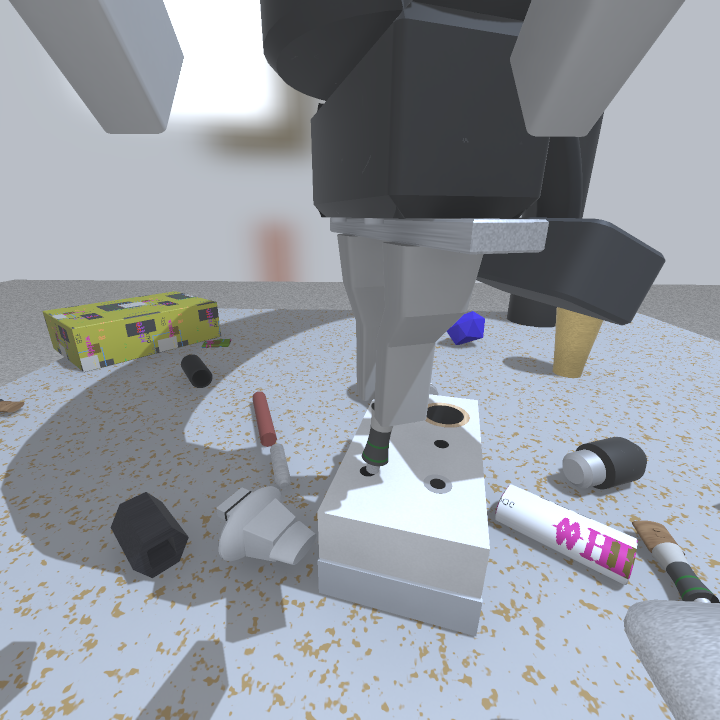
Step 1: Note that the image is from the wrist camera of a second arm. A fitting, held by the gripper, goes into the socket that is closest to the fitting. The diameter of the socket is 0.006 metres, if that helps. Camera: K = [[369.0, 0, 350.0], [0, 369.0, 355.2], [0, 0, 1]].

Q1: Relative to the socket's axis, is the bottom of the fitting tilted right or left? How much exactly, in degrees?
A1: Left, 9°
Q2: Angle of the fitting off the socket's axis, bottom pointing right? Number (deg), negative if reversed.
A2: -9
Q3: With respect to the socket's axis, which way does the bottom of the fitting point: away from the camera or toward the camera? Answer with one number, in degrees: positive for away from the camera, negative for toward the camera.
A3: -2
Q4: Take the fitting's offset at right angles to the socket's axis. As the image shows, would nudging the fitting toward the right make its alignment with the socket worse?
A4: Yes
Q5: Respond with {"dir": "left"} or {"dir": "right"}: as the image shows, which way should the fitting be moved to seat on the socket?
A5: {"dir": "left"}
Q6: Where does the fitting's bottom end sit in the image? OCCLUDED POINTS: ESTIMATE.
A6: (372, 469)
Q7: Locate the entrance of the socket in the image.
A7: (367, 471)
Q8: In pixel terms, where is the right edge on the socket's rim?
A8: (375, 471)
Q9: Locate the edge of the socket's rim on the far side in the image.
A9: (368, 466)
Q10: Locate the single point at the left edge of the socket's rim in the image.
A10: (360, 470)
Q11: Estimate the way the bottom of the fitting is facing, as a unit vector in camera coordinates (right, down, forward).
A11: [-0.15, 0.93, 0.32]
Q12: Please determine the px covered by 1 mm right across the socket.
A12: 2.5
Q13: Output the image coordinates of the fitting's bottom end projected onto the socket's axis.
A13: (368, 468)
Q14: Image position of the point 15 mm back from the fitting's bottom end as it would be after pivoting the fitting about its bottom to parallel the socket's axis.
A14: (373, 437)
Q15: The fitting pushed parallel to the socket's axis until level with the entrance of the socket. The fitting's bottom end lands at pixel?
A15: (372, 472)
